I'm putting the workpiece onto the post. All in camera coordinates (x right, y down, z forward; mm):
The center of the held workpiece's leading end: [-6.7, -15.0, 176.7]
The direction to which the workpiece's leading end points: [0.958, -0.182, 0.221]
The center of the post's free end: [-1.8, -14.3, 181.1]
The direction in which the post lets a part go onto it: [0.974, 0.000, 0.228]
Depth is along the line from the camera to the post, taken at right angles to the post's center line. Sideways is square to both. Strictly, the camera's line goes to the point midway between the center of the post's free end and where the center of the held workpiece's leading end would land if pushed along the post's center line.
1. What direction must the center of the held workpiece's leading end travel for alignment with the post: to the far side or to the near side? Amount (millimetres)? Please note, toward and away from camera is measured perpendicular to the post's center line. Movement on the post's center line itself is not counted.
3.1 mm to the far side
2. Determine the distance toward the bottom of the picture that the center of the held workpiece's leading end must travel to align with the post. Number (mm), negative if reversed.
0.9
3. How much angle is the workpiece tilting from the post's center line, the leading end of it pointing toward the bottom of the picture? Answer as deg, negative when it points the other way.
-10
